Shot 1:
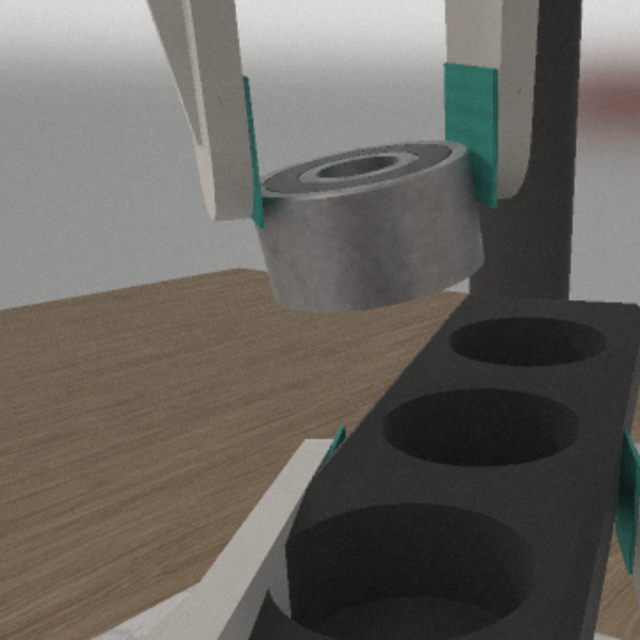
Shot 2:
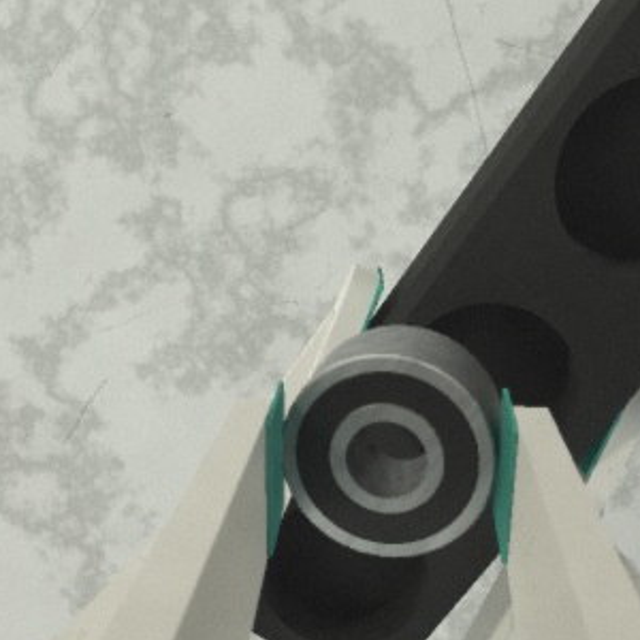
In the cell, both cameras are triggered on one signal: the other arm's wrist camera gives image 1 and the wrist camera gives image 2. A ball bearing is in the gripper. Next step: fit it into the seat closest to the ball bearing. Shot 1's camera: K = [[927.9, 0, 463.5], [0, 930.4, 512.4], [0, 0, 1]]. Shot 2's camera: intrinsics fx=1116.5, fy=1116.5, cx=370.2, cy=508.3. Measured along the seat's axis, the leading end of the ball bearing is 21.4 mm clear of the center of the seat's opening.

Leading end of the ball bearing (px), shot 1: x=379, y=273
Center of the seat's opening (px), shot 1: x=481, y=424
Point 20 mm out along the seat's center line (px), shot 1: x=480, y=279
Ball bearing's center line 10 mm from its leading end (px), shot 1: x=362, y=192
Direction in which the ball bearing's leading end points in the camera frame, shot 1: [0.15, 0.84, 0.51]
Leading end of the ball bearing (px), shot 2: x=402, y=424
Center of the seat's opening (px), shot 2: x=486, y=393
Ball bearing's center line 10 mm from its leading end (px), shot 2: x=390, y=451
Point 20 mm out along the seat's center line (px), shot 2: x=496, y=441
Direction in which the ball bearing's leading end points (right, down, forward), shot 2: [0.18, -0.41, 0.89]
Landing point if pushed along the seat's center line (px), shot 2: x=403, y=373
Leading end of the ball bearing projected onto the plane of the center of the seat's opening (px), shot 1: x=387, y=430

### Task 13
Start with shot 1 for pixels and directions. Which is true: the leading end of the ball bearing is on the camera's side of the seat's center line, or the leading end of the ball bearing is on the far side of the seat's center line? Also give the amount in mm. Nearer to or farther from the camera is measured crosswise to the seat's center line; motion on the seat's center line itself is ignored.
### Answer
Camera's side, 1.5 mm

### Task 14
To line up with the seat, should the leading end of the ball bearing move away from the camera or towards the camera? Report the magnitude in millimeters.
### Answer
Away, 1.5 mm

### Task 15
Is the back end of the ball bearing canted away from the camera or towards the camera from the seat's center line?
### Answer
Towards

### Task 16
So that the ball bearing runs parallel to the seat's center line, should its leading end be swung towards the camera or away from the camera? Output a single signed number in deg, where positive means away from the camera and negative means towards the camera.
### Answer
-3
